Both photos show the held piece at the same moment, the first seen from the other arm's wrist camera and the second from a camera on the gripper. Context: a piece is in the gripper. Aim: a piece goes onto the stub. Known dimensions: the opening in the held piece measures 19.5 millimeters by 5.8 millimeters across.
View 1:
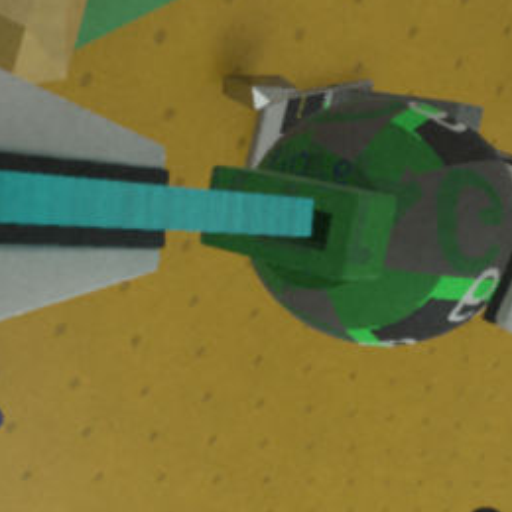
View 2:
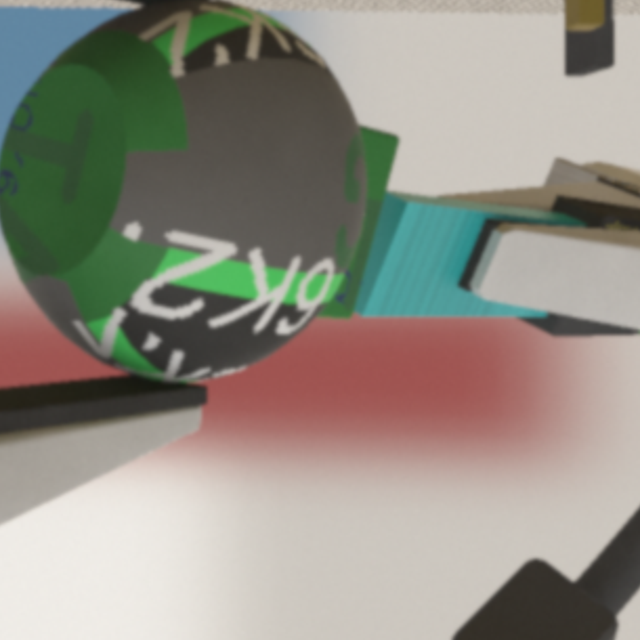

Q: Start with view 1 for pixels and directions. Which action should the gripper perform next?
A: Tilt the piece's tail end 2° towards the camera, pivoting on its leading end. Turn it 9° clockwise, as seen from its tail end. Shift the piece 0.51 cm towards the camera. Then guide it straight on.
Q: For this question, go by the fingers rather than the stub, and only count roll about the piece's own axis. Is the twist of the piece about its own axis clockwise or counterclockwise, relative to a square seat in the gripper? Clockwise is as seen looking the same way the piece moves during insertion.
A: Clockwise
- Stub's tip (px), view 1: (255, 215)
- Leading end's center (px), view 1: (273, 220)
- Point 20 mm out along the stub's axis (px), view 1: (331, 220)
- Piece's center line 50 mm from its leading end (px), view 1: (422, 224)
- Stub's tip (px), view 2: (371, 253)
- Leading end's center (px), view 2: (340, 219)
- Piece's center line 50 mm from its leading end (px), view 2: (86, 175)
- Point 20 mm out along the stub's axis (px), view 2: (291, 248)
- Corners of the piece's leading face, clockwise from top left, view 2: (327, 120), (402, 135), (352, 321), (282, 296)
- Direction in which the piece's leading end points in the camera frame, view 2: [0.72, 0.06, 0.69]
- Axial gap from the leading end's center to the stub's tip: 1.19 cm
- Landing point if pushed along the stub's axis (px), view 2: (385, 223)
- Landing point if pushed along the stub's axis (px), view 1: (226, 217)
